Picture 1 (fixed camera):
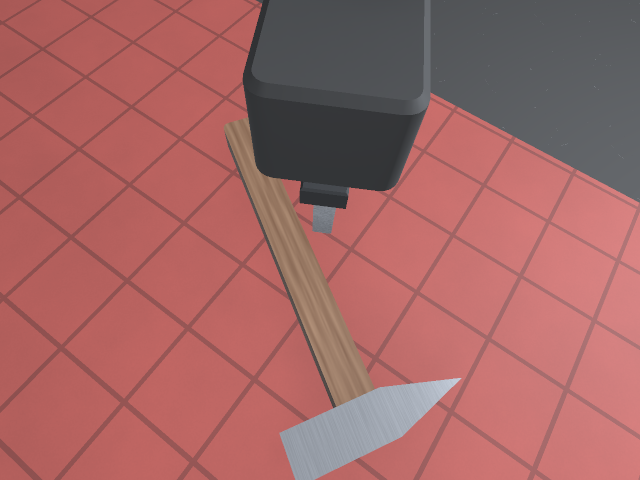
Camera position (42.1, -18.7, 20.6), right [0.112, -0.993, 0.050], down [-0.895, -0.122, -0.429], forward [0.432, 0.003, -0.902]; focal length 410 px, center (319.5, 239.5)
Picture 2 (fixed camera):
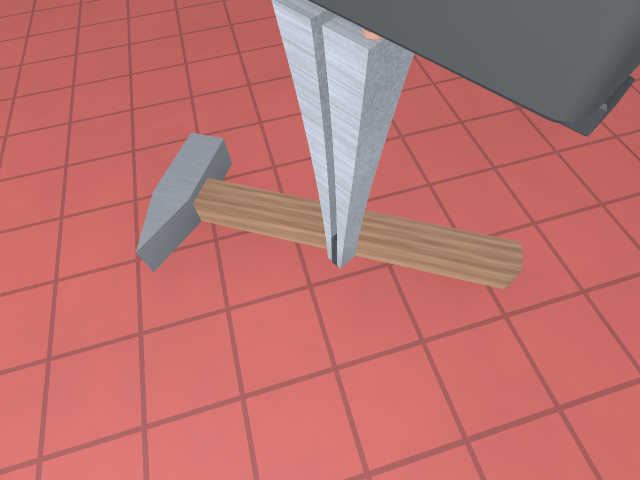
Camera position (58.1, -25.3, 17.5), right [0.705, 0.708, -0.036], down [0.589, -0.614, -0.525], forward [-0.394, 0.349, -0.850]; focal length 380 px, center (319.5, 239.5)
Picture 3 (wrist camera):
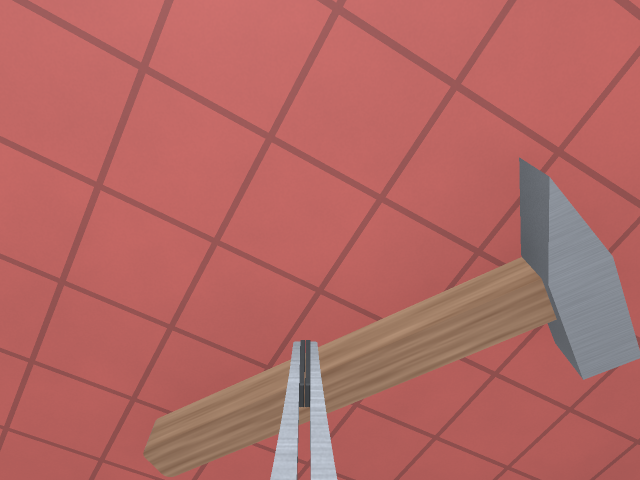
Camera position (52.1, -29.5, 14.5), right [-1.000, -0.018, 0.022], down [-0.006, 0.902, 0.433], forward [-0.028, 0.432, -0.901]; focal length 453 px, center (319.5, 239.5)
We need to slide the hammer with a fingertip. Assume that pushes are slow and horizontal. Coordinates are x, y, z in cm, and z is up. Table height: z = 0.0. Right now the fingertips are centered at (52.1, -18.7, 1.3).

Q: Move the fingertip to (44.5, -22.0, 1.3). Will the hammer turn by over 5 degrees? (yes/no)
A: no

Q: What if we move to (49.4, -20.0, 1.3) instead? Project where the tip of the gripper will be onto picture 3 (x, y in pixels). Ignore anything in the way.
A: (382, 322)

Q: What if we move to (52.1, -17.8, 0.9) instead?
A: (305, 364)

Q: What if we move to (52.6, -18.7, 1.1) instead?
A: (292, 346)

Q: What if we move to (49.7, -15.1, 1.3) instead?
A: (366, 423)
